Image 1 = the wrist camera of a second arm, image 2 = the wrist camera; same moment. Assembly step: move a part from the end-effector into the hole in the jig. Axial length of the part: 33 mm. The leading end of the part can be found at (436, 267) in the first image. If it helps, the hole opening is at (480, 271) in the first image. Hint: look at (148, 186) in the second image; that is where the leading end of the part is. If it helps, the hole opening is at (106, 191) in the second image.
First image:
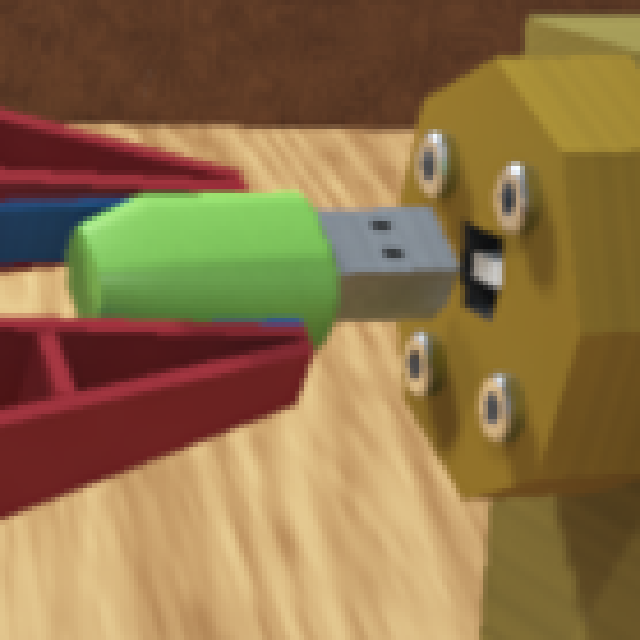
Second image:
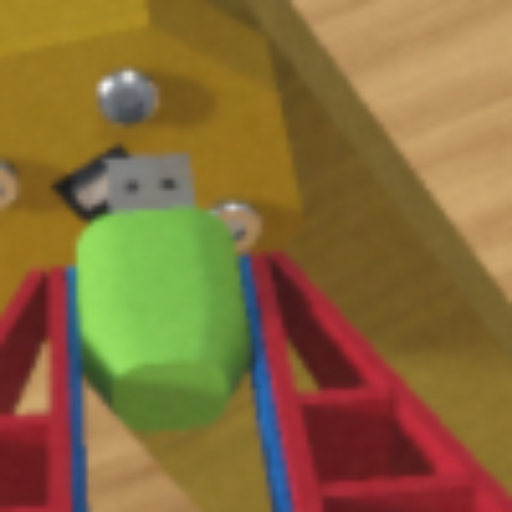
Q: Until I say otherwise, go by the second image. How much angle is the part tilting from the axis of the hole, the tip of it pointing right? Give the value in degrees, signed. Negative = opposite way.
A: 0.0
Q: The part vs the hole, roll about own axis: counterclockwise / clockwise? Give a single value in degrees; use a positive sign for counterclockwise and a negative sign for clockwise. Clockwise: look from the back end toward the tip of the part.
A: -31.5
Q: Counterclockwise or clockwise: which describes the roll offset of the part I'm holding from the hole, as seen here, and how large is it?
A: Clockwise, 31.5°.
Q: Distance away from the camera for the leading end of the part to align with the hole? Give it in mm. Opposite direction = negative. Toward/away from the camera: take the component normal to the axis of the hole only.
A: 5
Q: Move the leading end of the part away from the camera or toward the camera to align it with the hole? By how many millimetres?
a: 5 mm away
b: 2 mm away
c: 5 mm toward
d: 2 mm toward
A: a
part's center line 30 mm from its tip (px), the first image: (114, 280)
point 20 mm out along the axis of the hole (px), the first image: (274, 279)
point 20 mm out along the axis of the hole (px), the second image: (114, 305)
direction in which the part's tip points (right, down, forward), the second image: [-0.08, -0.47, 0.88]
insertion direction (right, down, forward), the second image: [-0.08, -0.47, 0.88]
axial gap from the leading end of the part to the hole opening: 7 mm
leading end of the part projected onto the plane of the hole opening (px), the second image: (144, 148)
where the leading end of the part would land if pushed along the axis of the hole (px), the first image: (510, 264)
